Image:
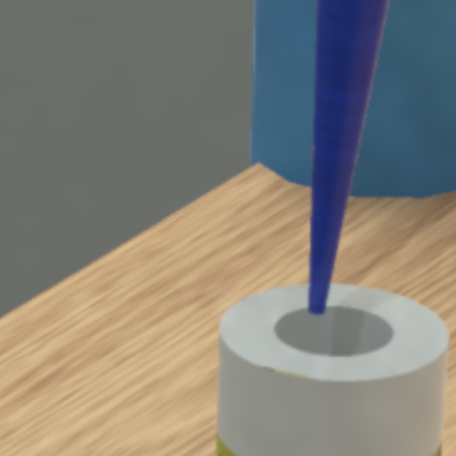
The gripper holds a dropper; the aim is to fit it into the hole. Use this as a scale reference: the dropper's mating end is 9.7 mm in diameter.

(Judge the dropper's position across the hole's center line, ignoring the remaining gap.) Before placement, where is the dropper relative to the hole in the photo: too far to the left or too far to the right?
It's too far to the left.
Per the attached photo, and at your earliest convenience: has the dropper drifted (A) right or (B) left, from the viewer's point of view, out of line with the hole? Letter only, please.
B
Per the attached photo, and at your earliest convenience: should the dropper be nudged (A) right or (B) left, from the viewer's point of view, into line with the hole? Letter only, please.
A
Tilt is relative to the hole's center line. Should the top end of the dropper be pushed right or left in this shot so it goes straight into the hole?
Left.
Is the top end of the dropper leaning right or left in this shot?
Right.
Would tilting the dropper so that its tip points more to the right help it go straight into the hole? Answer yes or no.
yes
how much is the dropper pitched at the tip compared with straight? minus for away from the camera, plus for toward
-2°
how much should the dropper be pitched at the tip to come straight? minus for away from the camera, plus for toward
+2°
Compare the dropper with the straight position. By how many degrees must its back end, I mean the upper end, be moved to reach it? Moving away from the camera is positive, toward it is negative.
+2°
